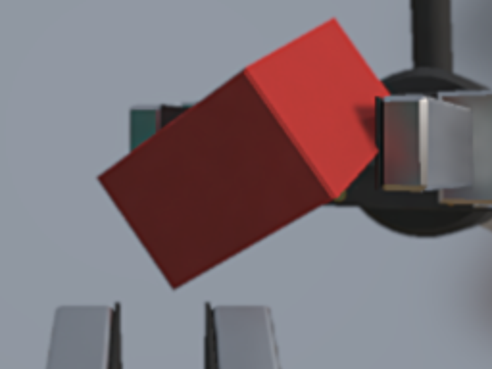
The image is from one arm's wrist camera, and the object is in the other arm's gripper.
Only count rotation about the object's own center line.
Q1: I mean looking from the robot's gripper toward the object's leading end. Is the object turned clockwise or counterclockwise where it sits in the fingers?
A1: clockwise

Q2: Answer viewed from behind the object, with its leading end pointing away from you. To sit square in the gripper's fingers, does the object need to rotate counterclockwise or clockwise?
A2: counterclockwise

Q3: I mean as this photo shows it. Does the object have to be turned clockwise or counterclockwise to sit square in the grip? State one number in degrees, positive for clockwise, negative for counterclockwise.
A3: +30

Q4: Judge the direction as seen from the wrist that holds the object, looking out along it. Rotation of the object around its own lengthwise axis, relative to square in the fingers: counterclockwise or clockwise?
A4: clockwise
